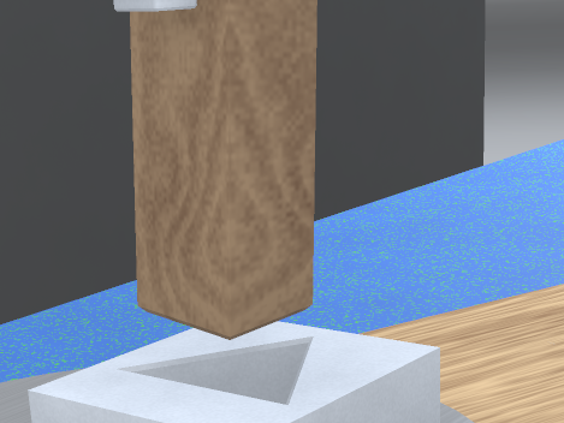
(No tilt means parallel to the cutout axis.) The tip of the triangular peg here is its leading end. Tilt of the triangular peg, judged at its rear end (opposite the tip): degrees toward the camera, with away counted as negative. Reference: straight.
-4°

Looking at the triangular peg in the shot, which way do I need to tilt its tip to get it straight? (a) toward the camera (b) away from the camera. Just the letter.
b

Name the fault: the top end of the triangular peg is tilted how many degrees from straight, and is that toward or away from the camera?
4 degrees away from the camera

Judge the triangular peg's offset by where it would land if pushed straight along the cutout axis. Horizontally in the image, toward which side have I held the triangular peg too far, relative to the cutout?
The left.

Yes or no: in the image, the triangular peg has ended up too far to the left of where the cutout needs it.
Yes

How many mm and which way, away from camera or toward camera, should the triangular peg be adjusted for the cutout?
3 mm toward the camera.

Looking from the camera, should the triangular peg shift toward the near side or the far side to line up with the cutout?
Near side

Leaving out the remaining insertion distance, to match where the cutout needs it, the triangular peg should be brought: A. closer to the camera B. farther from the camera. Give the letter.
A

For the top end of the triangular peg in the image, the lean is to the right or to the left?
right
